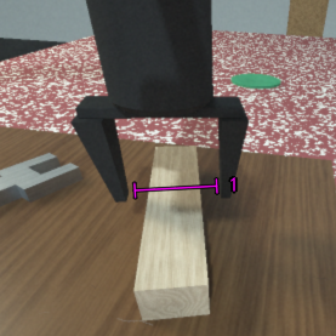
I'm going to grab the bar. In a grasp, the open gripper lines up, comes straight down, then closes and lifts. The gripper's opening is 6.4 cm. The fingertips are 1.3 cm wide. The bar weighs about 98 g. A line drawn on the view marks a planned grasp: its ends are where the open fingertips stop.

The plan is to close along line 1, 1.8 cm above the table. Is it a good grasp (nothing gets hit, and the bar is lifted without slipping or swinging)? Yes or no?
Yes
